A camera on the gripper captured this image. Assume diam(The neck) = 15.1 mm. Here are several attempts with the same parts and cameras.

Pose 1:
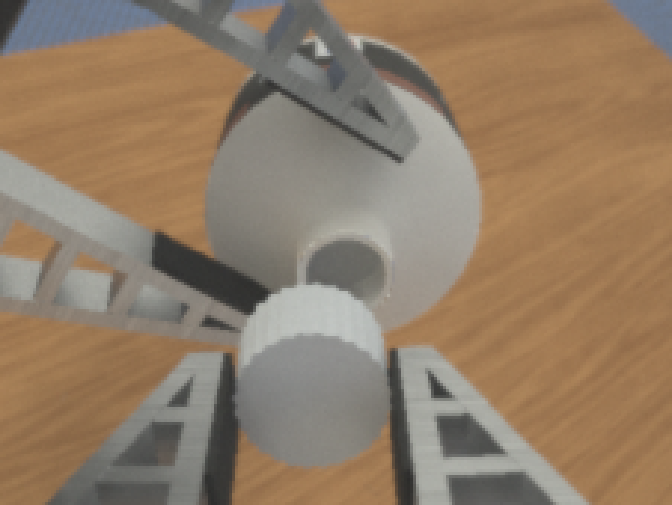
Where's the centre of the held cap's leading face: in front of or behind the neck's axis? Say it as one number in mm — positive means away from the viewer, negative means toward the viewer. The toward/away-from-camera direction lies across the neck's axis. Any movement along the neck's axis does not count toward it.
0
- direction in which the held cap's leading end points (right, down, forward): [-0.05, -0.39, 0.92]

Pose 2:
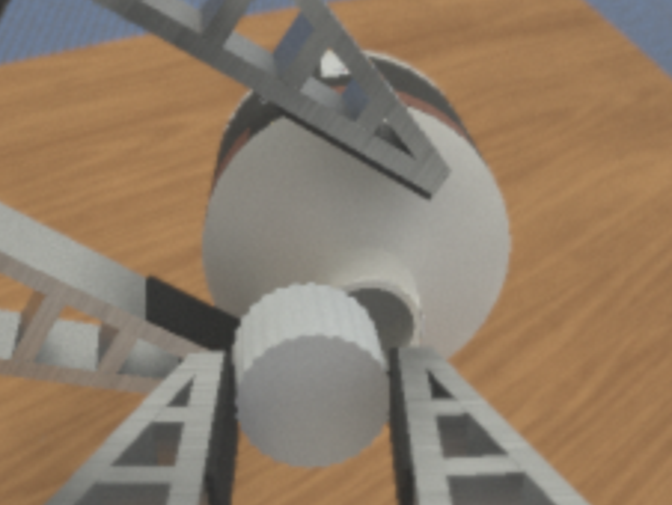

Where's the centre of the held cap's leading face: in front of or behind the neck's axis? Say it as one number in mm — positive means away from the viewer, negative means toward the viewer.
1
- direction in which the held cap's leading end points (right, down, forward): [-0.12, -0.40, 0.91]

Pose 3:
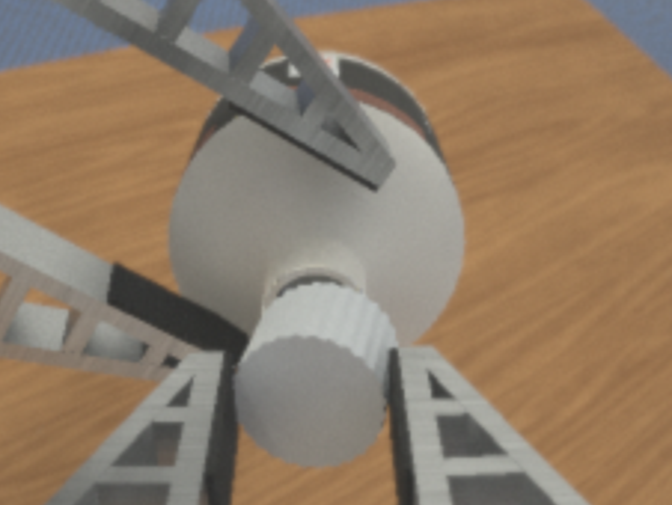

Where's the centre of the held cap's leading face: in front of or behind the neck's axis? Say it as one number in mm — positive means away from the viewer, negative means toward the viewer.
0
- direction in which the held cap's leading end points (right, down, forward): [0.13, -0.41, 0.90]

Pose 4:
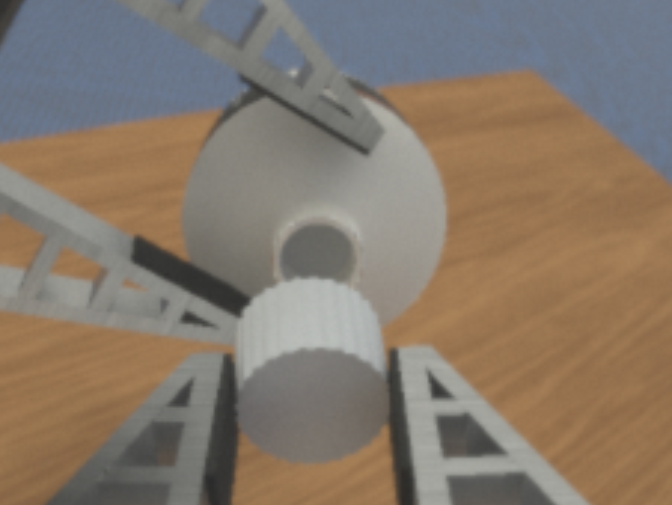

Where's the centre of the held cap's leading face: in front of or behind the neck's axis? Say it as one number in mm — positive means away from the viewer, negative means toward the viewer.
1
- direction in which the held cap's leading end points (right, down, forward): [-0.10, -0.56, 0.82]
